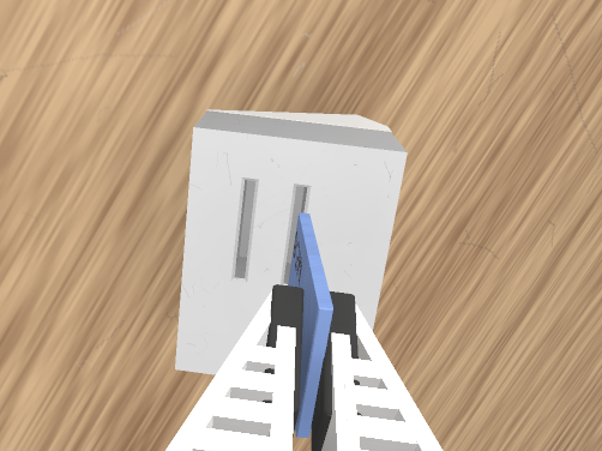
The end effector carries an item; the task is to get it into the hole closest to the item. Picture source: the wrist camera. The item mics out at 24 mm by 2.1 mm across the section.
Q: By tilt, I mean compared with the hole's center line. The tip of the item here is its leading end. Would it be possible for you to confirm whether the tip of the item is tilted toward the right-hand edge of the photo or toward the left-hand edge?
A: It is tilted toward the left-hand edge.
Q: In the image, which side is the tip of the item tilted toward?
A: Left
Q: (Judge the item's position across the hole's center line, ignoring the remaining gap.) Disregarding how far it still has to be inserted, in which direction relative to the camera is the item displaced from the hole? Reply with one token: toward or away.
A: toward
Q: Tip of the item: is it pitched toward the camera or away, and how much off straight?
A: Toward, 5°
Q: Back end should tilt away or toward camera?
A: toward
